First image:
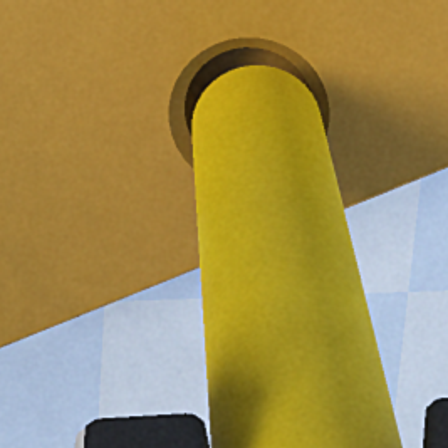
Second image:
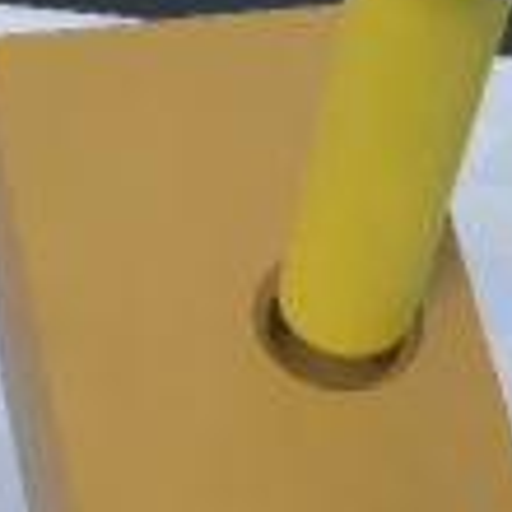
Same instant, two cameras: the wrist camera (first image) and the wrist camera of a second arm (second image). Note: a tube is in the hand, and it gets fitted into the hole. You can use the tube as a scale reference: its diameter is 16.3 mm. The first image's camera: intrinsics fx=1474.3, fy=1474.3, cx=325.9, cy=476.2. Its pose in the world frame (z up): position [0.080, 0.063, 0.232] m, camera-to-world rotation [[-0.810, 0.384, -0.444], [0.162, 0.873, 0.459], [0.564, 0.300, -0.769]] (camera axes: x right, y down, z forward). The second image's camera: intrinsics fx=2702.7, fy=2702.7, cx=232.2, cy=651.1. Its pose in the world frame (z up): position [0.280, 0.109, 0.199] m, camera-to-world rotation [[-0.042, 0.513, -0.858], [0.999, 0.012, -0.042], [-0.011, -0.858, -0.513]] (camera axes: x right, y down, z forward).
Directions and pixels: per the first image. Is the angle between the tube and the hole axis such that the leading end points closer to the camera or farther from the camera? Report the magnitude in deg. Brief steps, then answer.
If it were straight, the tube would be seen about 23° from end-on
It's seen about 23° from end-on
Its rear end leans 23 - 23 = 0°
Answer: 0 deg
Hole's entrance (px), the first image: (249, 116)
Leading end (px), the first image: (256, 128)
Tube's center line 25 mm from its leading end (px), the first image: (270, 216)
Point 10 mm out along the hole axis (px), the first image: (250, 148)
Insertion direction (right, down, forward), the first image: [-0.06, -0.59, 0.80]
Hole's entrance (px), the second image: (338, 317)
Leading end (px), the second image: (347, 297)
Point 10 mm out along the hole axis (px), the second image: (352, 269)
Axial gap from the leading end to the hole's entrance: 3.0 mm
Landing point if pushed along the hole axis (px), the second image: (342, 312)
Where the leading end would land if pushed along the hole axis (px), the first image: (256, 119)
